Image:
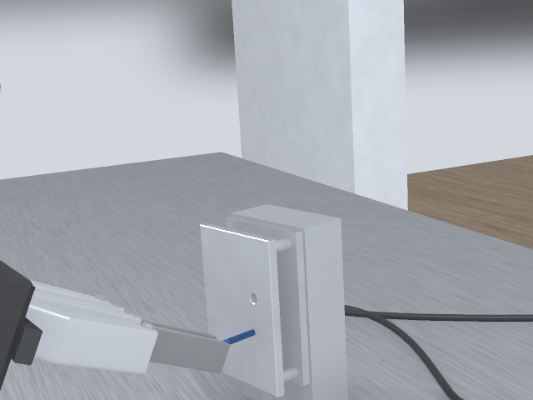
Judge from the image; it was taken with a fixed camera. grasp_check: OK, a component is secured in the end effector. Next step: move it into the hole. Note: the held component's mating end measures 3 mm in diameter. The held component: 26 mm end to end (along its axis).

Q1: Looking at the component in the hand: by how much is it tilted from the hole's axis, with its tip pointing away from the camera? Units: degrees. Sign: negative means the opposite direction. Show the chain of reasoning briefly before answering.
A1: Tip at (253, 332)
10 mm back along its center line: (235, 339)
If it were straight, that would be at (236, 338)
The difference has a component of 1.6 px farther from the camera
At about 1.28 px/mm, that's 1.6 / 1.28 = 1.2 mm
Its back end leans asin(1.2 / 10) = 7° that way, so its tip points closer to the camera
So: -7

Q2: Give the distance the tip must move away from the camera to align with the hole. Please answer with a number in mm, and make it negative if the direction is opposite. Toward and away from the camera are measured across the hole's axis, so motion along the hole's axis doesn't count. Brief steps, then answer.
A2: Tip at (253, 332), hole at (253, 298)
Gap along the axis ≈ 0.3 mm
Pushed straight in, it lands at (254, 331)
Its miss has a component of 10.1 px farther from the camera
Scale that way ≈ 1.32 px/mm
Offset = 10.1 / 1.32 = 7.7 mm
So: -7.7
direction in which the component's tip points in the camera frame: [0.81, -0.23, 0.54]
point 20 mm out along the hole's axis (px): (218, 310)
